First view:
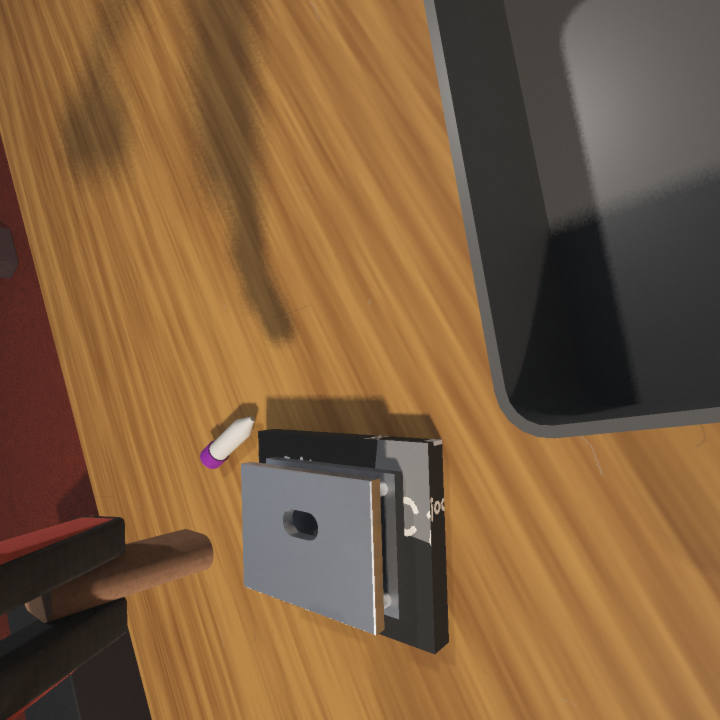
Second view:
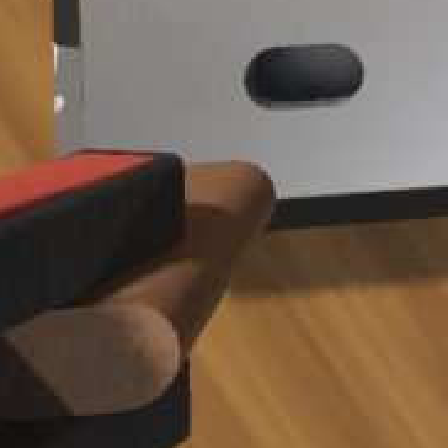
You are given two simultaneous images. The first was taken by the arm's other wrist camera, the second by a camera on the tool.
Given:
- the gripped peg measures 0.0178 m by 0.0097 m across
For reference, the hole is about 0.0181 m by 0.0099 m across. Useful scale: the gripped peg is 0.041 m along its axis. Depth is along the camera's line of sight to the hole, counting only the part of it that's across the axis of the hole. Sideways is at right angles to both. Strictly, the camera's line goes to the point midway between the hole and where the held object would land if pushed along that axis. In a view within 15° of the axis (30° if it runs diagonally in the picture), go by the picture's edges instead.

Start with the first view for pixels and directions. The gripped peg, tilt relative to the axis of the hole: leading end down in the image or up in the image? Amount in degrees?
Down, 2 degrees
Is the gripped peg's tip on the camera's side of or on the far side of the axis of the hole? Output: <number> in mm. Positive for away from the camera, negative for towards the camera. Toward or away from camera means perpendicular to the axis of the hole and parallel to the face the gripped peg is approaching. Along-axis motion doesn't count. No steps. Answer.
-5.0
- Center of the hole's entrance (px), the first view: [299, 524]
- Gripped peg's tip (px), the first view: [195, 548]
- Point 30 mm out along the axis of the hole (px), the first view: [231, 548]
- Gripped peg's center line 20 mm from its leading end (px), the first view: [126, 568]
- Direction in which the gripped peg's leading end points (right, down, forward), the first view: [0.63, 0.03, 0.77]
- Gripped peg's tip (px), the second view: [198, 203]
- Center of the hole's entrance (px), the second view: [304, 76]
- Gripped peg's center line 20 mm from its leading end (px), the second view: [146, 269]
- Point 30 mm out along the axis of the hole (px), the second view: [258, 127]
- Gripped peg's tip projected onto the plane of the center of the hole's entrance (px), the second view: [281, 109]
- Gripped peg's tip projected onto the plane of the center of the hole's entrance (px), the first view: [306, 512]
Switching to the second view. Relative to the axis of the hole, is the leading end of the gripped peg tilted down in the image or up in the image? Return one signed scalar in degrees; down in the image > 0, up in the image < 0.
-1
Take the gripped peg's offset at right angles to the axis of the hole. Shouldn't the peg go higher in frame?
Yes
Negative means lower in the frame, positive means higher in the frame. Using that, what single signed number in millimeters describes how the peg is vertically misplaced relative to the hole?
-5.0 mm
